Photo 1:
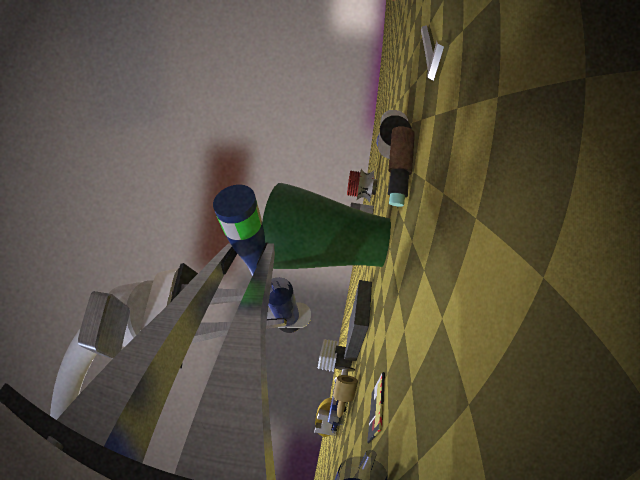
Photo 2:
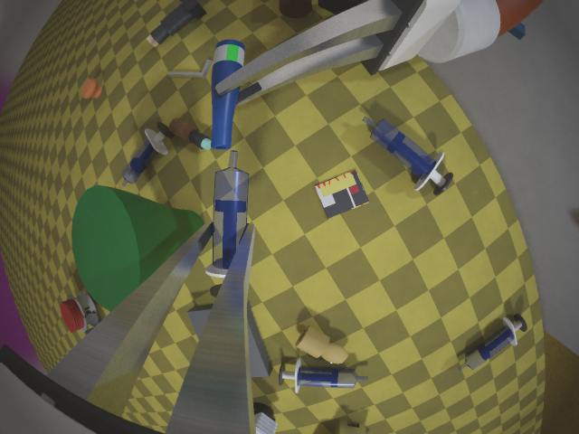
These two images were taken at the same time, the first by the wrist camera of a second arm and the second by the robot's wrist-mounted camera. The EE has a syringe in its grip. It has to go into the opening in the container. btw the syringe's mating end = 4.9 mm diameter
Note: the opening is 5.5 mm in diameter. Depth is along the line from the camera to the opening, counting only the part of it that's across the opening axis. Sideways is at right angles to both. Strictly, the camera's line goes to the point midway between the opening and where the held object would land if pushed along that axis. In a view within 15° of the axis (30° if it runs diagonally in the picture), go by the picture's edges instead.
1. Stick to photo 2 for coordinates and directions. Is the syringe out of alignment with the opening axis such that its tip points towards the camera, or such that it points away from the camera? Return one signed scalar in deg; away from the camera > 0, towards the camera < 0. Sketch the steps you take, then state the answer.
If it were straight, the syringe would be seen about 78° from end-on
It's seen about 78° from end-on
Its back end leans 78 - 78 = 0°
Final answer: 0

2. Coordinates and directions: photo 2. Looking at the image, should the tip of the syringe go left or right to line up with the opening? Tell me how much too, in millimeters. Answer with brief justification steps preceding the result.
Tip at (233, 151), opening at (220, 147)
Gap along the axis ≈ 0.2 mm
Pushed straight in, it lands at (233, 150)
Its miss has a component of 13.1 px right
Scale that way ≈ 1.85 px/mm
Offset = 13.1 / 1.85 = 7.1 mm
Final answer: Left, 7.1 mm

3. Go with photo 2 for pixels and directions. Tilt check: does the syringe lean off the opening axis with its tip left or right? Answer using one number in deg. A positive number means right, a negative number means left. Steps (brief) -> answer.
Tip at (233, 151)
50 mm back along its center line: (229, 241)
If it were straight, that would be at (232, 242)
The difference has a component of 3.3 px left
At about 1.81 px/mm, that's 3.3 / 1.81 = 1.8 mm
Its back end leans asin(1.8 / 50) = 2° that way, so its tip points right
Final answer: 2

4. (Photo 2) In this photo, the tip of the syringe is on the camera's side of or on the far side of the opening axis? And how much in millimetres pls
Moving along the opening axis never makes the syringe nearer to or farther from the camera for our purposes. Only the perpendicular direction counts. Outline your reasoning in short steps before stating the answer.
Photo 2: tip at (233, 151), opening at (220, 147)
Photo 1: tip at (274, 283), opening at (261, 274)
Let g be the gap along the axis, d the offset away from photo 2's camera, and s the offset to the right in photo 2
s ≈ 7.1 mm
In photo 2 it looks 1.6 mm out along the axis: 0.97 g + 0.22 d - 0.01 s = 1.6
In photo 1 it looks 5.1 mm across the axis (right is positive): 0.98 d - 0.18 s = 5.1
Solving: g = 0.2 mm, d = 6.5 mm
Final answer: Far side, 6.5 mm
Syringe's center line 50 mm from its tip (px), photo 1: (285, 309)
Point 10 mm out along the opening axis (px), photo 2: (220, 166)
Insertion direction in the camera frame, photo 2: [0.01, -1.00, -0.06]
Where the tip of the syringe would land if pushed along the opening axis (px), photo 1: (274, 282)
